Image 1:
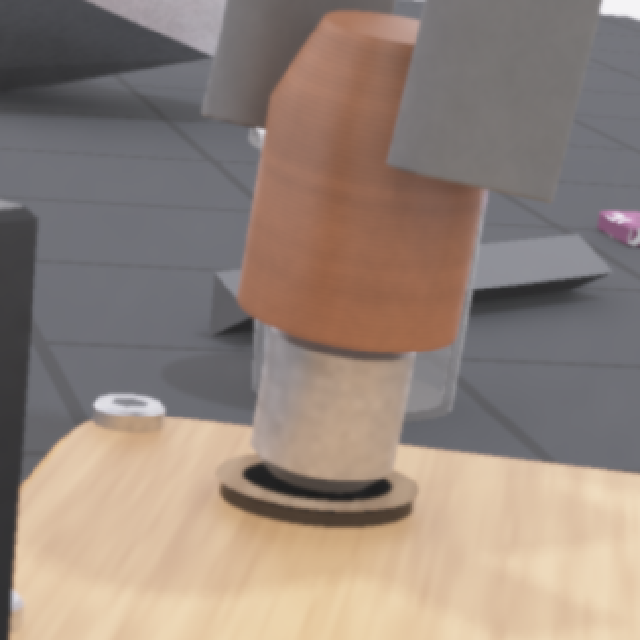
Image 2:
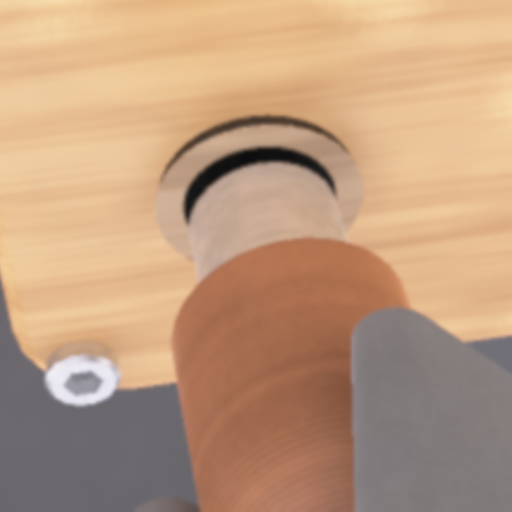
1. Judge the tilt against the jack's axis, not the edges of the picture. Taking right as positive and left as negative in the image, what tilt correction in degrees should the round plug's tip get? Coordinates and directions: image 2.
4°

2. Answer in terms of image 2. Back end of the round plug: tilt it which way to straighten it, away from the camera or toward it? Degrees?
Away from the camera, 5°

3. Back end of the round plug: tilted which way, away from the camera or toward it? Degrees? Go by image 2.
Toward the camera, 5°

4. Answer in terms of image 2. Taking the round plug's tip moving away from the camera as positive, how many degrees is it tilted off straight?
5°
